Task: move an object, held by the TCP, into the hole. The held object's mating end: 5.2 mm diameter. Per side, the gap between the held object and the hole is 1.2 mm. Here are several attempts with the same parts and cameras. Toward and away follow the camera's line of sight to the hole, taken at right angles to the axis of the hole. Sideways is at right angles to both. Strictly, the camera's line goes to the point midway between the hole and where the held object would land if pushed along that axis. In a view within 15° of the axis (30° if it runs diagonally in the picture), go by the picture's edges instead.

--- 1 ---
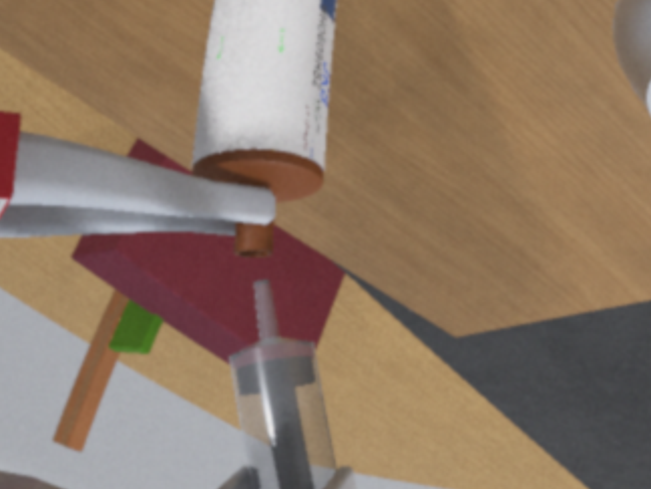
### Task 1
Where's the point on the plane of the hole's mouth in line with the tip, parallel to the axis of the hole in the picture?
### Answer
x=262, y=254

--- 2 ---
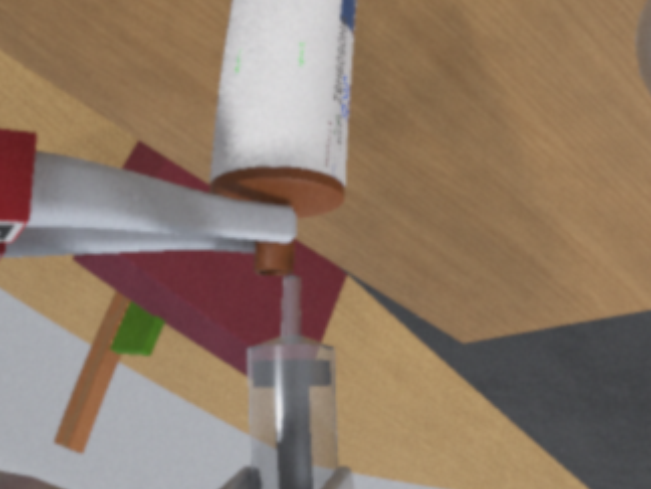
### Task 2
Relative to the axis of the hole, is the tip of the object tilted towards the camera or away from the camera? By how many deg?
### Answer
0°
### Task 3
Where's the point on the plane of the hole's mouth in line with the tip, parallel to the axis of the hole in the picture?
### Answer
x=292, y=273

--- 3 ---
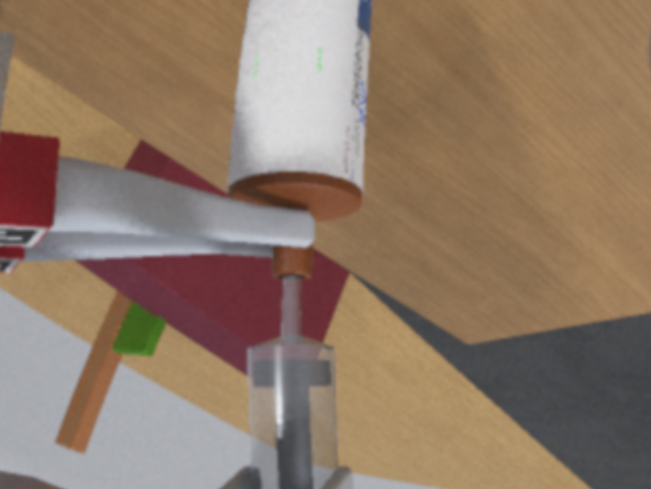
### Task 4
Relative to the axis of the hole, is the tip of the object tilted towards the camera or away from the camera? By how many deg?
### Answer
0°
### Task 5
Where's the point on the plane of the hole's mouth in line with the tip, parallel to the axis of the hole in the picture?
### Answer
x=291, y=277

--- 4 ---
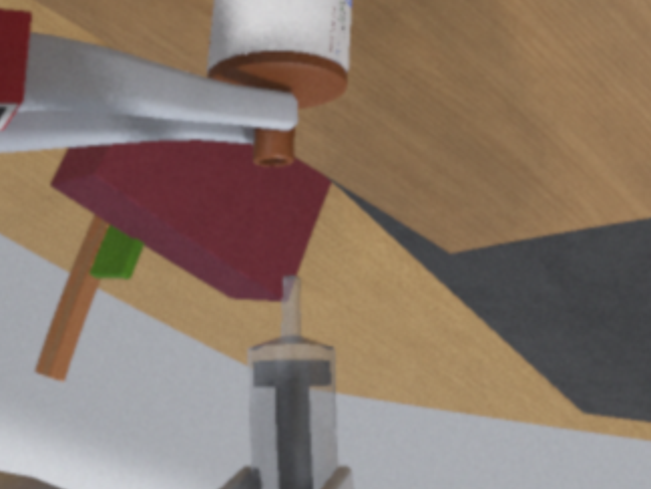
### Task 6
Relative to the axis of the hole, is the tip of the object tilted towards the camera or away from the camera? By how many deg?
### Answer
6° away
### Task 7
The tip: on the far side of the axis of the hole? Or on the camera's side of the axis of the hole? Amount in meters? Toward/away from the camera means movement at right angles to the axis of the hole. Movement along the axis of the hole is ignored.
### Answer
0.0097 m to the far side
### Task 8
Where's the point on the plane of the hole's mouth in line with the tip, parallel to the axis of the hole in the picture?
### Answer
x=291, y=170
